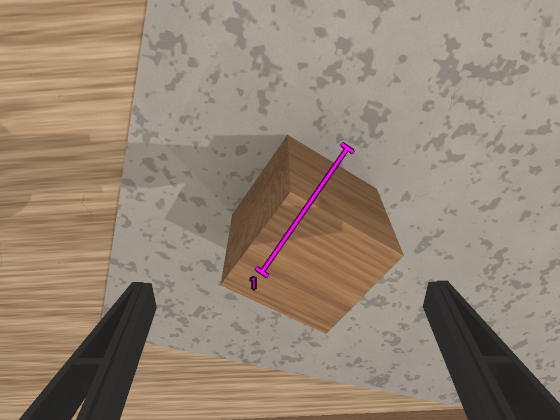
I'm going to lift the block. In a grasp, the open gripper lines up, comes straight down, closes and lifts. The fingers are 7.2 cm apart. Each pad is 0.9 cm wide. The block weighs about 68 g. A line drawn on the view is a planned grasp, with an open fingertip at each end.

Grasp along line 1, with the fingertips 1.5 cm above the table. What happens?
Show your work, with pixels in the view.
Open fingertips: (261, 272) and (347, 148)
Way in: clear.
The fingers overlap it by 3.4 cm from their tips.
Width at the pads: 4.7 cm
Once gripped, the pads press on it head-on.
Weight: about 68 g
Center of mass: (306, 232), 0.3 cm horizontally from the middle of where it's gripped
The pads can hold that.
Answer: It's held firmly, and lifts cleanly.
